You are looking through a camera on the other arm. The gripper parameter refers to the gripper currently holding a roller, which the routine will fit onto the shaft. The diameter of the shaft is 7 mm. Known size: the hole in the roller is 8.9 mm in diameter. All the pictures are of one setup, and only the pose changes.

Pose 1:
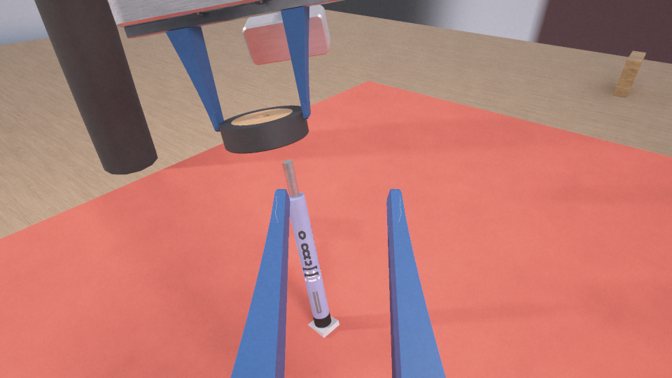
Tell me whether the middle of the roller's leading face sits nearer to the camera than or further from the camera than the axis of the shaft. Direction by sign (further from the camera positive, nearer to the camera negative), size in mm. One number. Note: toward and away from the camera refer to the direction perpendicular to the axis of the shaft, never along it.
-6
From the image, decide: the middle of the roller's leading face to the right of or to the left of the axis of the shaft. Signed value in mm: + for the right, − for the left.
-9
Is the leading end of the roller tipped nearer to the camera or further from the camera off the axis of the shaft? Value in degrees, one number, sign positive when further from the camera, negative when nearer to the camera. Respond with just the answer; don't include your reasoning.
0
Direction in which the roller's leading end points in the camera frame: [0.16, 0.90, 0.40]
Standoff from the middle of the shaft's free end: 18 mm

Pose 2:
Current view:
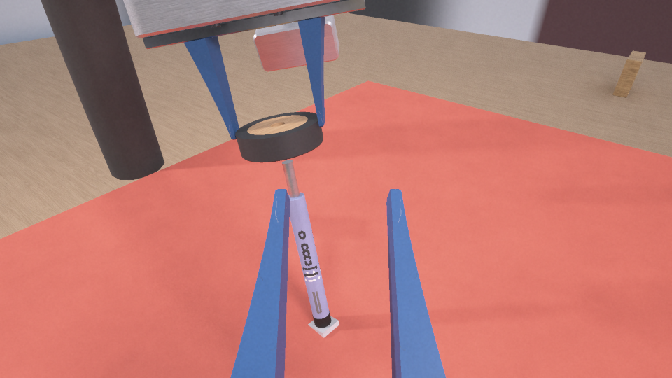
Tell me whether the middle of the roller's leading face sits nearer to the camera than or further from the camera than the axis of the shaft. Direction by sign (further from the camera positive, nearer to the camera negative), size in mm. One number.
-5
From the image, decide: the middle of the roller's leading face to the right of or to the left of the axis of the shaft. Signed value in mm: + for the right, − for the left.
-1
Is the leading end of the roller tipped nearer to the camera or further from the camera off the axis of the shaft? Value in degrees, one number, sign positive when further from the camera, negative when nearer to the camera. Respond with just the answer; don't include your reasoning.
2
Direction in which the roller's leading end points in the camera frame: [0.16, 0.89, 0.43]
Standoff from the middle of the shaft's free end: 12 mm

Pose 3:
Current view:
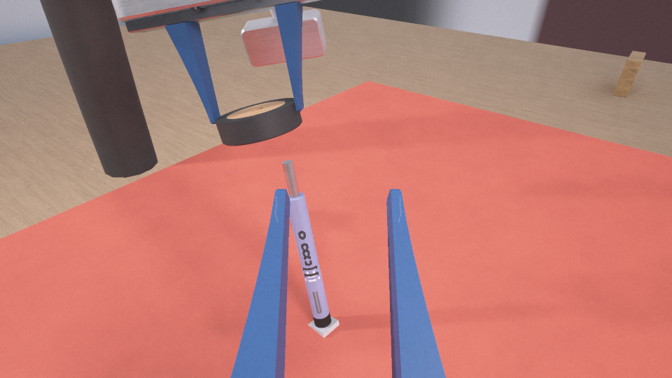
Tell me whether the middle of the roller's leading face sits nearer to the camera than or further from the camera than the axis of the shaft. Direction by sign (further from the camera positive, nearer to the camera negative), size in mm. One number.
4
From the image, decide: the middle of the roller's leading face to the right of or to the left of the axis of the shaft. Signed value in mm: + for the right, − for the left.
-11
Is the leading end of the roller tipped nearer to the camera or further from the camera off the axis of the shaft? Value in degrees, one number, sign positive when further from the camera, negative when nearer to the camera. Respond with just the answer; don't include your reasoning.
-1
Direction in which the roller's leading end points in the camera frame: [0.22, 0.90, 0.39]
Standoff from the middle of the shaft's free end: 21 mm

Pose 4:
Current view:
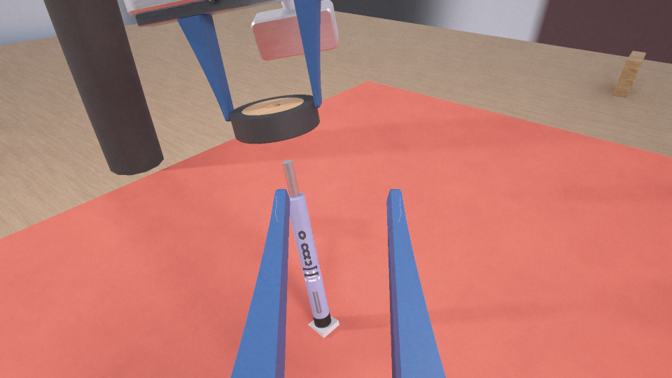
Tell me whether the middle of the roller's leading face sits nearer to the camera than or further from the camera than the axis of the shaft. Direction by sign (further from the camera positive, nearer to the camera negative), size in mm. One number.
-7
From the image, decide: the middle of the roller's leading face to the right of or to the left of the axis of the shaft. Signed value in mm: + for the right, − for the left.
-1
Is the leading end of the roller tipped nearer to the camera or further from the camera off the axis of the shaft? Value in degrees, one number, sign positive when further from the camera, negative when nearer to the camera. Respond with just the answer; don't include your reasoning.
2
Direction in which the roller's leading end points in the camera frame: [0.15, 0.89, 0.43]
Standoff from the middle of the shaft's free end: 23 mm

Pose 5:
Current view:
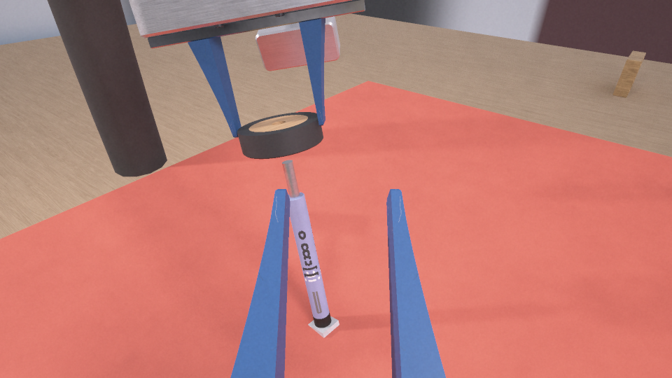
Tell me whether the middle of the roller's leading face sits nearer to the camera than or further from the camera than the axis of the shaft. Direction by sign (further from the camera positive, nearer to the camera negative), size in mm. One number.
0
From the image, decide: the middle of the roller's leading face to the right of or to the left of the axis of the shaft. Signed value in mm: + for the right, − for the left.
0
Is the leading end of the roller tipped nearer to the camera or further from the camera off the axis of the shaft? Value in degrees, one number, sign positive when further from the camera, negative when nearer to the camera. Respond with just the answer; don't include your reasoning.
0
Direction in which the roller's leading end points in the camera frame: [0.16, 0.90, 0.40]
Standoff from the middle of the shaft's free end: 11 mm

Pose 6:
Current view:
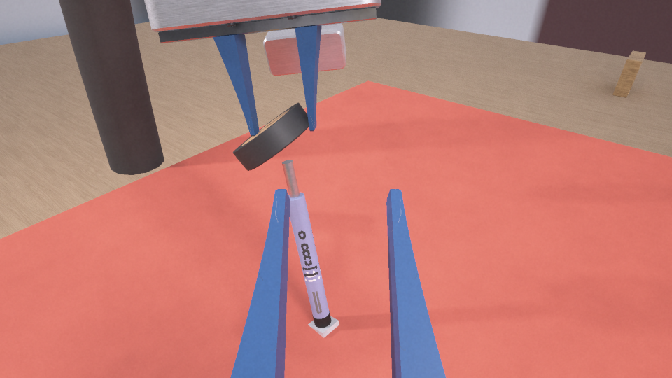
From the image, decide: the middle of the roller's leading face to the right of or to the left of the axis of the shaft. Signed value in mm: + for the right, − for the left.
-2
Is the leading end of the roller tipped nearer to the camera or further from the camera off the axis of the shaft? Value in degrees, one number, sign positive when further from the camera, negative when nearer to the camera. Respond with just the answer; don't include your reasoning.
-8
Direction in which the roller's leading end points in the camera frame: [0.58, 0.76, 0.28]
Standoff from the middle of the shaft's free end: 11 mm

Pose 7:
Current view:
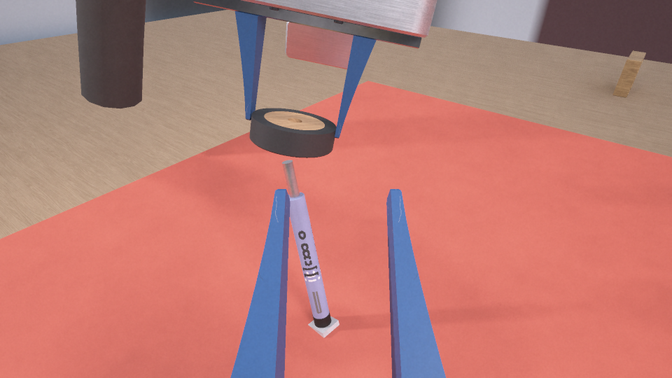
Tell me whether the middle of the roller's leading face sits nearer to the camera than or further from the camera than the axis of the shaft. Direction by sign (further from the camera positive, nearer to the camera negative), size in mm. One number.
-5
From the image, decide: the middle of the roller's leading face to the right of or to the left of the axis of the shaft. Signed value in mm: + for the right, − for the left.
5
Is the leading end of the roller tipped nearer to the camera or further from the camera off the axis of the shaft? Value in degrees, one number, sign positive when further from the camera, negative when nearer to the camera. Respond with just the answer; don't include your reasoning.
5
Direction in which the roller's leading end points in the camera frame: [-0.18, 0.89, 0.41]
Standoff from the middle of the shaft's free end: 13 mm

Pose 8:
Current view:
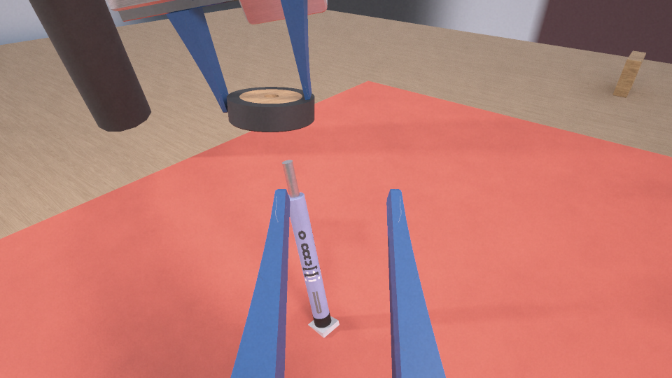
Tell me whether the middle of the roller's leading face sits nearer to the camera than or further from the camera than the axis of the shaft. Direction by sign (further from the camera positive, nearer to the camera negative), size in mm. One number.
-2
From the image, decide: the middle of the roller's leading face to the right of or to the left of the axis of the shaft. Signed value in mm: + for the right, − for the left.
-3
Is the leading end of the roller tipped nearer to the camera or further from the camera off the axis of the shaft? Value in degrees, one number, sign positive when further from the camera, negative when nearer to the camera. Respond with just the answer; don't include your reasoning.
5
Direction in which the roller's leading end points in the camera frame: [-0.03, 0.89, 0.45]
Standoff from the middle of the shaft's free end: 29 mm
